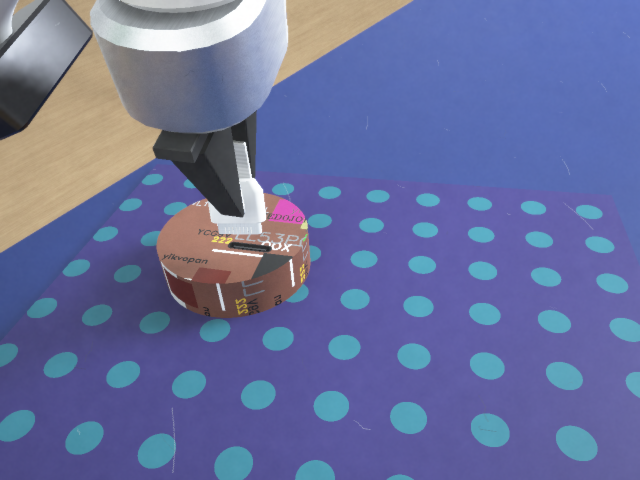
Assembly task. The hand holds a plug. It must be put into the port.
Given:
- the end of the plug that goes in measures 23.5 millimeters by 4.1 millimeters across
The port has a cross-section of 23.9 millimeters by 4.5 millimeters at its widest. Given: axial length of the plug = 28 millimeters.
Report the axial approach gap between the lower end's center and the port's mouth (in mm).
15 mm
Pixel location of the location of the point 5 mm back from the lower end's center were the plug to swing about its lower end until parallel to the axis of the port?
(239,225)
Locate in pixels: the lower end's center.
(240,233)
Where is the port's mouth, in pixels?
(249,247)
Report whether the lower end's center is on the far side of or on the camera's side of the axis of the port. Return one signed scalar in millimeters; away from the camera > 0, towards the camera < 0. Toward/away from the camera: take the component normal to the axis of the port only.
-6
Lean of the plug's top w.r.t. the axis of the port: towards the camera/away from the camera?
Away
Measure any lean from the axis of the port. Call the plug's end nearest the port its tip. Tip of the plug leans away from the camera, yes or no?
No
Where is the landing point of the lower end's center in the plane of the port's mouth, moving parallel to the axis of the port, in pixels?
(244,255)
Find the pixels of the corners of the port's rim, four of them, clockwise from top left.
(230,242), (271,246), (268,252), (227,247)
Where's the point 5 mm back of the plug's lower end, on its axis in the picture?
(239,223)
